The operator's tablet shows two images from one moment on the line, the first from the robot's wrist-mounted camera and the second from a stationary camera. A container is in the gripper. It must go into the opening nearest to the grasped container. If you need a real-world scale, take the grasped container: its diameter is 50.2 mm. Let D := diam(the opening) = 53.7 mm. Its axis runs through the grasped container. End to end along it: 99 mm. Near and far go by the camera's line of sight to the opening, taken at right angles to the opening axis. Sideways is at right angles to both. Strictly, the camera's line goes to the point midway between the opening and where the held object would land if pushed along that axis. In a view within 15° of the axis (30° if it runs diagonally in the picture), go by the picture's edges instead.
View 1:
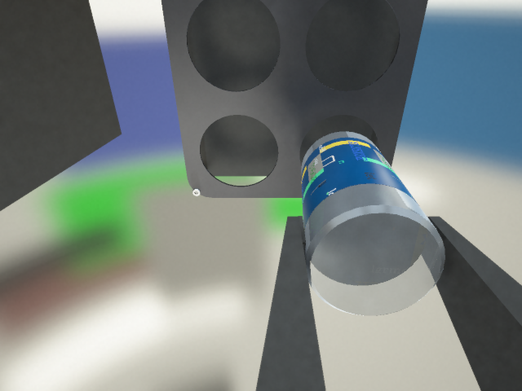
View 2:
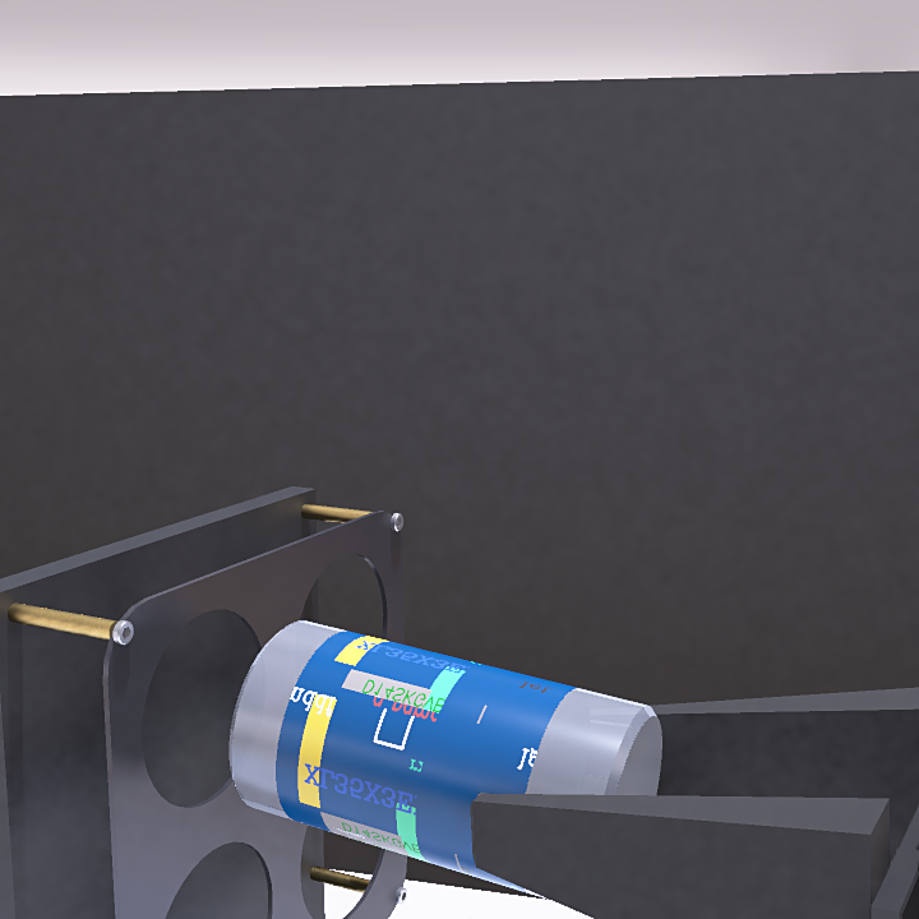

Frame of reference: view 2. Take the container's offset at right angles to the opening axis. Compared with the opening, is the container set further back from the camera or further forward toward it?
Further back

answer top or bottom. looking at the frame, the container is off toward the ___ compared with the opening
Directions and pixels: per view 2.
top

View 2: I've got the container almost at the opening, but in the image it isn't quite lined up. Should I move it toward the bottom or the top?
bottom

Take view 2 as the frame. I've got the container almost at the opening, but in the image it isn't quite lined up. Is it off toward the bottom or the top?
top

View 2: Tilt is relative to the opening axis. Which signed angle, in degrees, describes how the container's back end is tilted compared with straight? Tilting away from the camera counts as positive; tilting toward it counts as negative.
+6.4°

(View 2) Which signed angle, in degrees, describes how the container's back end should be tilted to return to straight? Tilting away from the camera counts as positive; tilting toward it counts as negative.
-6.4°

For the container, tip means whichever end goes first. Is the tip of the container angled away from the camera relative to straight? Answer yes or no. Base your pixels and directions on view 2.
no

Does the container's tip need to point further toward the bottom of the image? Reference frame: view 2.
Yes
